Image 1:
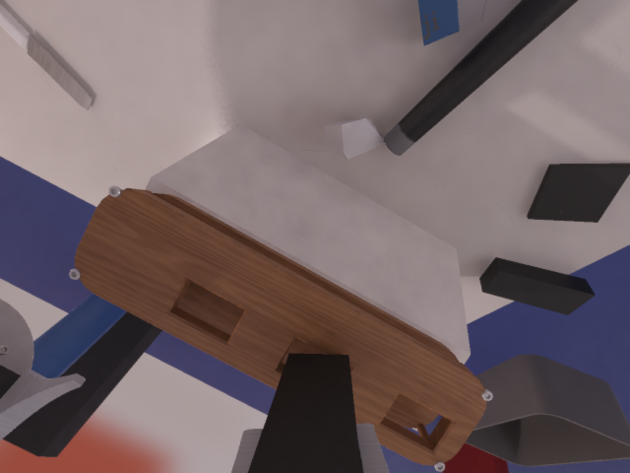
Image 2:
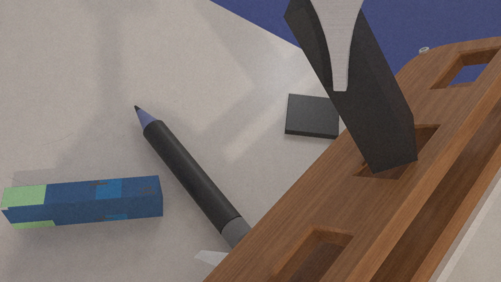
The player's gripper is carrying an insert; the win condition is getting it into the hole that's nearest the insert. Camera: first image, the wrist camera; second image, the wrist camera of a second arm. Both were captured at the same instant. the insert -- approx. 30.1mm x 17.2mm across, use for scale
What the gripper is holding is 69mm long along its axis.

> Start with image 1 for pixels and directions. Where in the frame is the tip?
(318, 370)

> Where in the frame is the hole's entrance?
(314, 369)

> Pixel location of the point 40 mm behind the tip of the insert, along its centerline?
(311, 438)

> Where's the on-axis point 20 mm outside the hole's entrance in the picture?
(314, 397)

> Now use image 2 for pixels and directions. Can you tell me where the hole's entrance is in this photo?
(396, 149)

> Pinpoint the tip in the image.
(394, 143)

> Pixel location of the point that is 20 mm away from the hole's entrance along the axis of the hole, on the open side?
(377, 107)

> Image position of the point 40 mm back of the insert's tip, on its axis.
(350, 60)

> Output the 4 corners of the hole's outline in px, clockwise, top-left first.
(395, 126), (438, 125), (397, 177), (354, 174)

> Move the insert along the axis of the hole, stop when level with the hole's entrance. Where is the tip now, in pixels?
(395, 146)

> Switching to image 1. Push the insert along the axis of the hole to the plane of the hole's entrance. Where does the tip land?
(318, 368)

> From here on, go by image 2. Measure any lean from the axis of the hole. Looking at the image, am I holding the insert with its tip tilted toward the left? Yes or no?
No

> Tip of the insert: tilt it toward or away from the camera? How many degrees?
Toward, 4°

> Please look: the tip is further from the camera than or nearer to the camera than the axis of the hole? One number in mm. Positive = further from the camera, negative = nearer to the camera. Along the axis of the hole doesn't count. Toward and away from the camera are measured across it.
2.4

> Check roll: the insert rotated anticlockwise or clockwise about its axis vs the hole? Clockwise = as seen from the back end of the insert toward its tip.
anticlockwise

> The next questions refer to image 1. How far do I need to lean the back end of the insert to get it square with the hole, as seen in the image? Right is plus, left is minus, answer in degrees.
4°

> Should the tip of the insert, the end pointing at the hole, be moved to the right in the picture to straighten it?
No

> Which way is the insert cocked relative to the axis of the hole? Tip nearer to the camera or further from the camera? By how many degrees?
further, 2°
